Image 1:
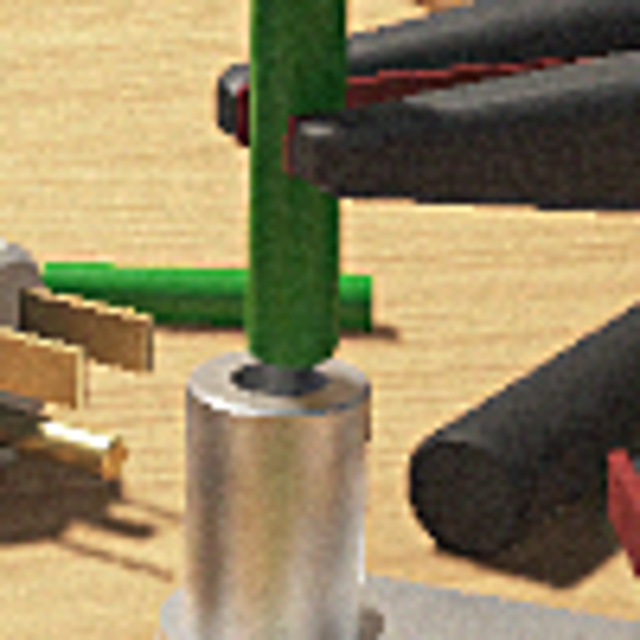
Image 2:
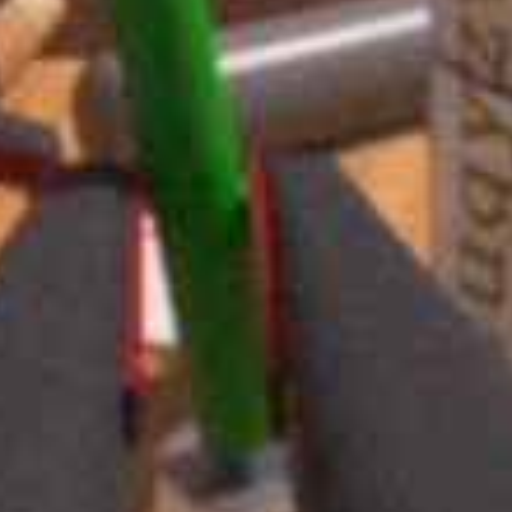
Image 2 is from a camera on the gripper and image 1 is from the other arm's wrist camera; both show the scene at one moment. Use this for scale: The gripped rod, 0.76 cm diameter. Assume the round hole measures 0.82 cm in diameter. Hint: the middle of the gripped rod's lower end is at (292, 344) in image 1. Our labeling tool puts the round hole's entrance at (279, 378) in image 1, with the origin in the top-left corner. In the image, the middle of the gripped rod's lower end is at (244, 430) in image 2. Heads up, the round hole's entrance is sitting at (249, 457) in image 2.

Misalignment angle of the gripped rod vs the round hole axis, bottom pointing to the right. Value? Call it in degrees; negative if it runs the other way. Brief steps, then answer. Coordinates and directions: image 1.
Bottom at (292, 344)
20 mm back along its center line: (297, 126)
If it were straight, that would be at (300, 110)
The difference has a component of 2.5 px to the left
At about 12.57 px/mm, that's 2.5 / 12.57 = 0.2 mm
Its top leans asin(0.2 / 20) = 1° that way, so its bottom points to the right
Answer: 1
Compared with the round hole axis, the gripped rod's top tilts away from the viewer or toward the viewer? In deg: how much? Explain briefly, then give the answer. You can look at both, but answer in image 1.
If it were straight, the gripped rod would be seen about 70° from end-on
It's seen about 59° from end-on
Its top leans 70 - 59 = 11° toward the viewer, so its bottom points away from the viewer
Answer: Toward, 11 degrees
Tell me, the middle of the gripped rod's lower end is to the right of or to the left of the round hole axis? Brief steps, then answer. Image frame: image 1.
Bottom at (292, 344), round hole at (279, 378)
Gap along the axis ≈ 3.0 mm
Pushed straight in, it lands at (291, 378)
Its miss has a component of 11.4 px to the right
Scale that way ≈ 12.02 px/mm
Offset = 11.4 / 12.02 = 0.9 mm
Answer: Right
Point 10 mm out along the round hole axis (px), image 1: (283, 264)
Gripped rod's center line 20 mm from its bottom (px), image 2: (195, 197)
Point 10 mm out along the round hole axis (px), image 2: (246, 347)
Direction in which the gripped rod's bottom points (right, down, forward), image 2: [0.20, 0.96, 0.22]
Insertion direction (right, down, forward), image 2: [0.04, 0.95, 0.31]
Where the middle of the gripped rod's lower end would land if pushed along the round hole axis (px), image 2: (245, 463)
